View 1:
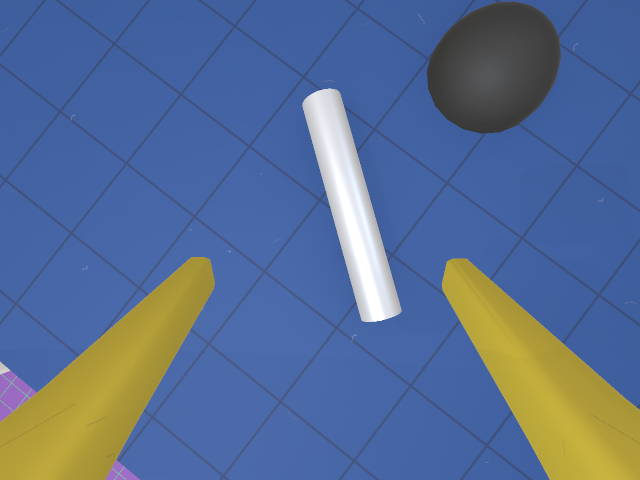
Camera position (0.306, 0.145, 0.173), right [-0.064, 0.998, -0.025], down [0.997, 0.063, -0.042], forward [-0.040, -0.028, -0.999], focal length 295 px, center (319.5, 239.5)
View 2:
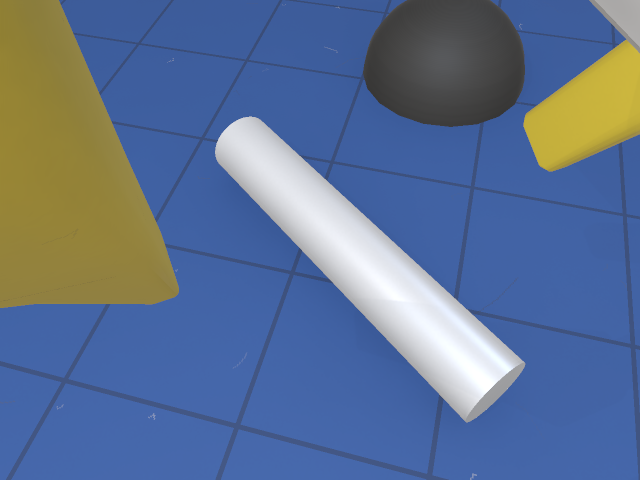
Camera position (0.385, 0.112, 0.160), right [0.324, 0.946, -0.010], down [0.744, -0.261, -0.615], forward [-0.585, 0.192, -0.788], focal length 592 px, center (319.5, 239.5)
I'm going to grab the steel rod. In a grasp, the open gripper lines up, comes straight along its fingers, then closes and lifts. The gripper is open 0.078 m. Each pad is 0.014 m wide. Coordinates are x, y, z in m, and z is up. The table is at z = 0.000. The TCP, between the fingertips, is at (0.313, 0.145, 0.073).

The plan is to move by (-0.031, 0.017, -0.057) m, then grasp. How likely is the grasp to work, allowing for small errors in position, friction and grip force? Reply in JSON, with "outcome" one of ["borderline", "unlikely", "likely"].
{"outcome": "borderline"}

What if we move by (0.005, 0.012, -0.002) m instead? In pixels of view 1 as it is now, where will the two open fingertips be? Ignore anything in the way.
(248, 288) and (477, 290)

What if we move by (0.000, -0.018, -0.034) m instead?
(202, 264) and (373, 265)

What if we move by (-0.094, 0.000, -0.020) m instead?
(248, 44) and (436, 42)

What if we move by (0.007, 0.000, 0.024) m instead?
(175, 305) and (479, 308)

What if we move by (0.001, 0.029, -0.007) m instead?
(300, 279) and (519, 281)
